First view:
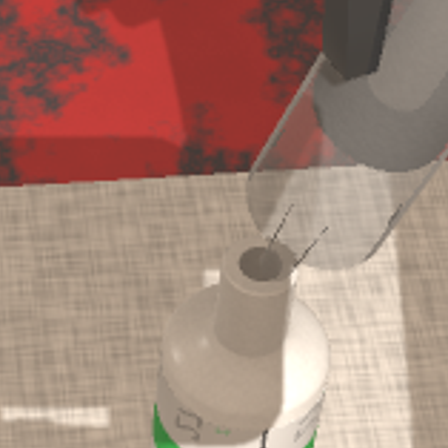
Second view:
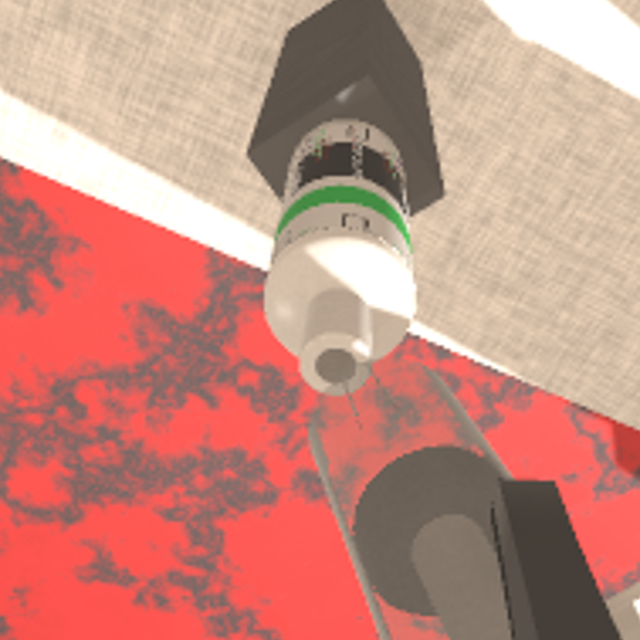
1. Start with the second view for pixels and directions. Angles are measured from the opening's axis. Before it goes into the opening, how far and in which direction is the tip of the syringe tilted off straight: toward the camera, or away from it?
8° away from the camera
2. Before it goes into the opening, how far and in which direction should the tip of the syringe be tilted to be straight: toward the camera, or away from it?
8° toward the camera
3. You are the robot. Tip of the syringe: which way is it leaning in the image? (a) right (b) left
b
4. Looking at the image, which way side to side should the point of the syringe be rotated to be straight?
Right
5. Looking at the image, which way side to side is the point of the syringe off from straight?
Left
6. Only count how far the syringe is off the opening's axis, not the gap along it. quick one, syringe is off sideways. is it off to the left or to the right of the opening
to the right
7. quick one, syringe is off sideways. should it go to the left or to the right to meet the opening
to the left
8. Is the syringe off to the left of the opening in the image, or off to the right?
It's off to the right.
